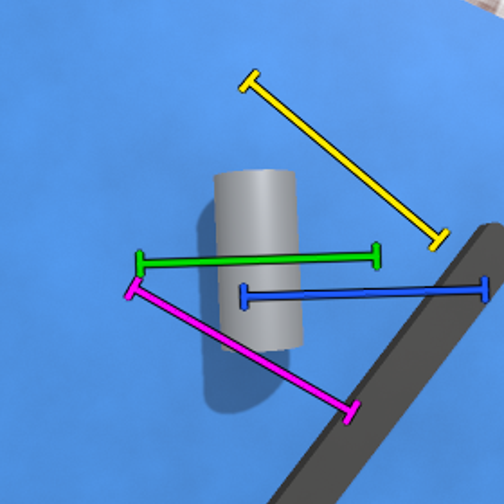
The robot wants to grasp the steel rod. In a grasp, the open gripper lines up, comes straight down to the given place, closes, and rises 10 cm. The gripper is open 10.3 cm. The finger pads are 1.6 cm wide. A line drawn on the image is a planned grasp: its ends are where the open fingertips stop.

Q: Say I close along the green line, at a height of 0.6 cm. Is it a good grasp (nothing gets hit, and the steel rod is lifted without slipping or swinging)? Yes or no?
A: Yes
